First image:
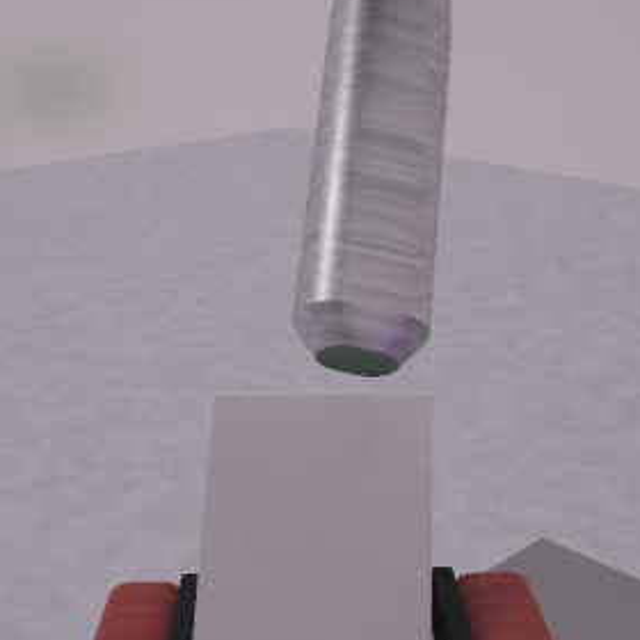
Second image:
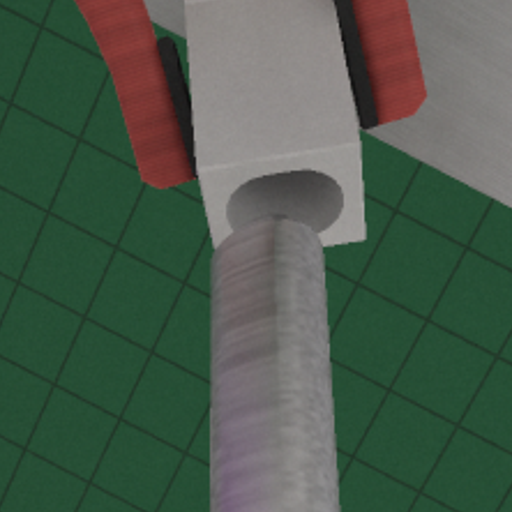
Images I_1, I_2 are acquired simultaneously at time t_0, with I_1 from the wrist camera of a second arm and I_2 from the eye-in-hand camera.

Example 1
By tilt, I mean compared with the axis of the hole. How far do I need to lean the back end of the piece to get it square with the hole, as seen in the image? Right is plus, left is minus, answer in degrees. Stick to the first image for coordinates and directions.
-3°
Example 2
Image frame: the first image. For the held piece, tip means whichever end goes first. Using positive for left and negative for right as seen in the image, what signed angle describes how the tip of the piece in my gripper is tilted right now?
3°
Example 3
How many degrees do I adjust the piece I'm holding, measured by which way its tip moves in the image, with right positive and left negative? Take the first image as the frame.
3°
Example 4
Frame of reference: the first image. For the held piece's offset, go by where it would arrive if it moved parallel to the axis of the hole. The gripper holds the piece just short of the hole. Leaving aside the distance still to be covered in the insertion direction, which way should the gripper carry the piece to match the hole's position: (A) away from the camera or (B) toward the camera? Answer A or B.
A
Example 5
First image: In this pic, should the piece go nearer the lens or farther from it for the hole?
Farther
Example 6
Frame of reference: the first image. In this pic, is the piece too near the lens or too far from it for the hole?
Too near
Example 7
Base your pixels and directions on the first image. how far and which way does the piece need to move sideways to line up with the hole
2.8 mm left
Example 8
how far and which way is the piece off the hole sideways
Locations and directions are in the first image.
2.8 mm right
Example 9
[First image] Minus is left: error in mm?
2.8 mm
